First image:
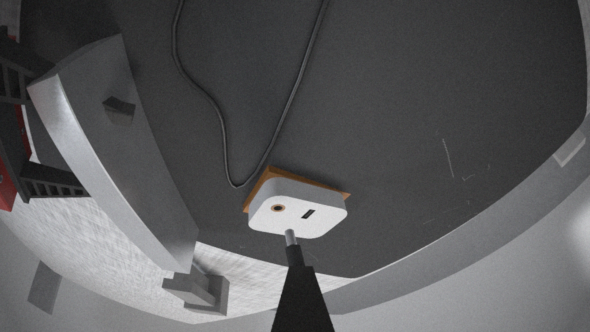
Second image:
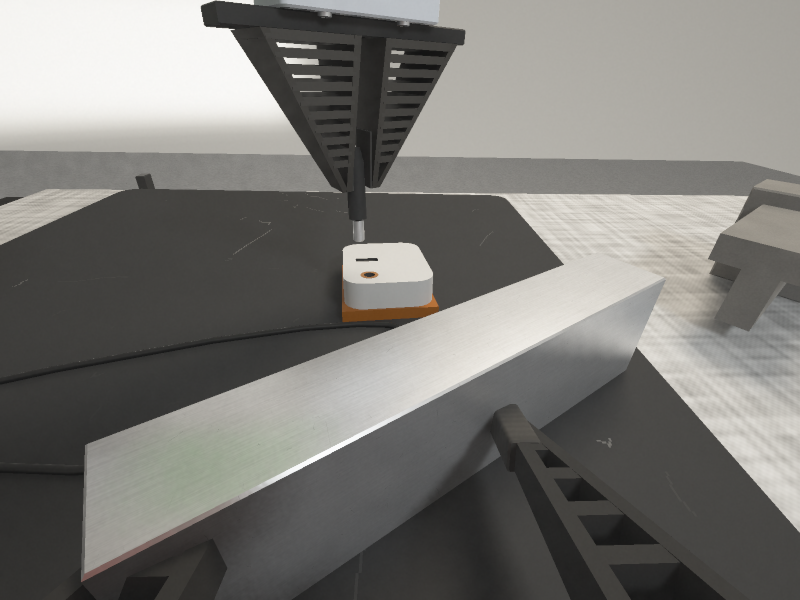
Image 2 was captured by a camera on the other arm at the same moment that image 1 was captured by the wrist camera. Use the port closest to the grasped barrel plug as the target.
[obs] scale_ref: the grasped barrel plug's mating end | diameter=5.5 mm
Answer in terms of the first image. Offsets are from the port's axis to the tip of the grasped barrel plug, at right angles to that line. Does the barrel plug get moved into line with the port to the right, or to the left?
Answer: left

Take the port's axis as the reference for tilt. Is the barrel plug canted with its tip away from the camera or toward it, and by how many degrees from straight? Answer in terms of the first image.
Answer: Tip toward the camera, 2°

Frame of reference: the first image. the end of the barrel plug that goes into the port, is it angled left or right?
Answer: left

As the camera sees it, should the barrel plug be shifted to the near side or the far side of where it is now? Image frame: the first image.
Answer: the far side

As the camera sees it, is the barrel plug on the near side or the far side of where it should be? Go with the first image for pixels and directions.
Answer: the near side
